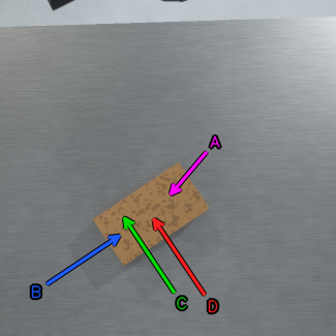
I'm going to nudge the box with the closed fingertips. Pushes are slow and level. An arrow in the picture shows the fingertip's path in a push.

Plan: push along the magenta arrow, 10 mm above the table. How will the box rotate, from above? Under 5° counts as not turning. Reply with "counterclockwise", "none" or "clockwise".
none
